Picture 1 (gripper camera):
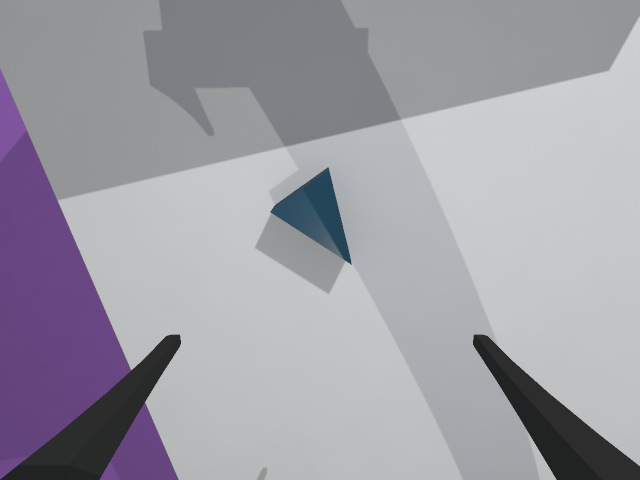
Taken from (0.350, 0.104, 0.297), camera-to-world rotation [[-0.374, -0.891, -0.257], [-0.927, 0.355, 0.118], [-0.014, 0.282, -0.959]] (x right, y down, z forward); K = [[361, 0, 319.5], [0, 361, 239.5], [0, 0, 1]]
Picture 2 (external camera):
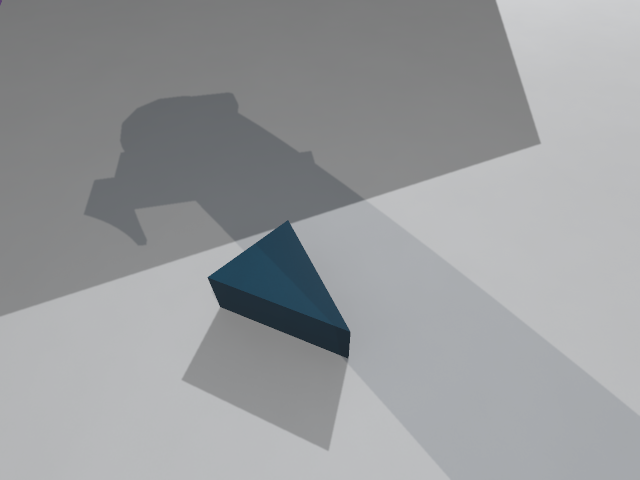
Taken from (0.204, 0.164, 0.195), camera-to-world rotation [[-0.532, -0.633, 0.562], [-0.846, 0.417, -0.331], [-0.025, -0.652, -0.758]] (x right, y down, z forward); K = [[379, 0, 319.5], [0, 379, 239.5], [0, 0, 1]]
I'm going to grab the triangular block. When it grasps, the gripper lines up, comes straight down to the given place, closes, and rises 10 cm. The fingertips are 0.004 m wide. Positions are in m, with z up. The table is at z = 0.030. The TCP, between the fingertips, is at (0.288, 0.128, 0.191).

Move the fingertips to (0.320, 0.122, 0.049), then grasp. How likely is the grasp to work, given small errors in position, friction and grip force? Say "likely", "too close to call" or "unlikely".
too close to call

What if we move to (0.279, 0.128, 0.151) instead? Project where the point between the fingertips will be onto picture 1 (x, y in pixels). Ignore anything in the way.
(333, 307)

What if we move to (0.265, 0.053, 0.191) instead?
(565, 322)

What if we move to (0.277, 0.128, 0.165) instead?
(335, 327)

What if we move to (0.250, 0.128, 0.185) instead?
(363, 413)
